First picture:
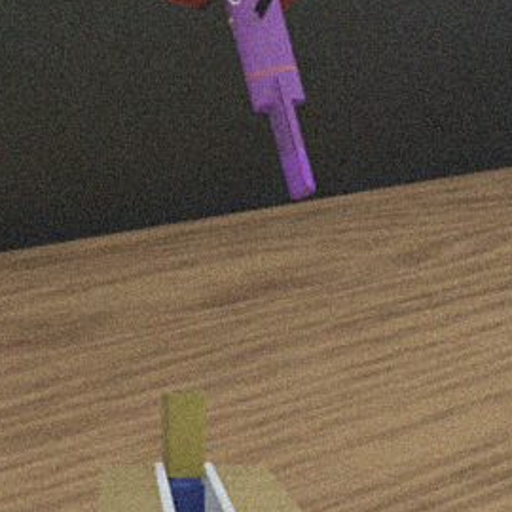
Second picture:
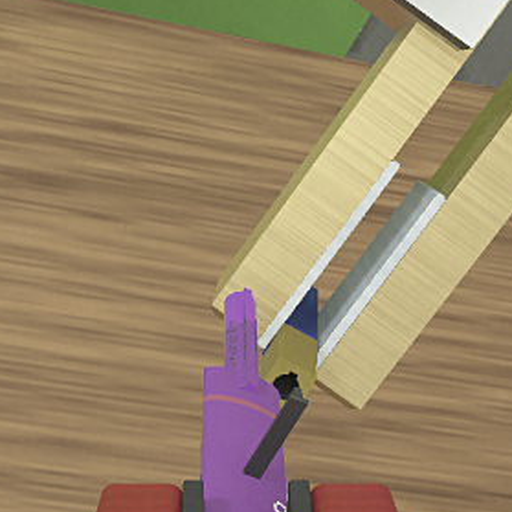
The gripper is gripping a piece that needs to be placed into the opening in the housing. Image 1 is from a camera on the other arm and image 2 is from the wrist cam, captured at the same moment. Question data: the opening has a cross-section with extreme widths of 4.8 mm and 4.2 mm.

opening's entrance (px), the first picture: (183, 392)
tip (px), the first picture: (303, 193)
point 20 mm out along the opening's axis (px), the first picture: (183, 280)
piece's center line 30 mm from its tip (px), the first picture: (253, 9)
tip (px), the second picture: (239, 303)
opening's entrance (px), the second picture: (285, 387)
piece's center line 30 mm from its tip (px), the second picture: (244, 495)
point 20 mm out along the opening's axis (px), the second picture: (279, 447)
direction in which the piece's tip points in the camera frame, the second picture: [0.00, -0.50, 0.87]
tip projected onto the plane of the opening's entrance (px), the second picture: (257, 237)
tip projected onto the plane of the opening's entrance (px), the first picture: (297, 395)

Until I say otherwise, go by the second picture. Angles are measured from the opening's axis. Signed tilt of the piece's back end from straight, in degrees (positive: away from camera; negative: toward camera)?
+15°

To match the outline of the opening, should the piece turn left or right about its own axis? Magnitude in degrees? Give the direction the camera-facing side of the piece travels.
right, 3 degrees

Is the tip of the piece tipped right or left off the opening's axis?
left

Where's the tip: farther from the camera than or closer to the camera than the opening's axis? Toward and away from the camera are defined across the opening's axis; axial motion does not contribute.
closer

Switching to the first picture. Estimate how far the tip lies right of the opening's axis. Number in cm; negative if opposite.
1.95

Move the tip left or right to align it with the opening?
left
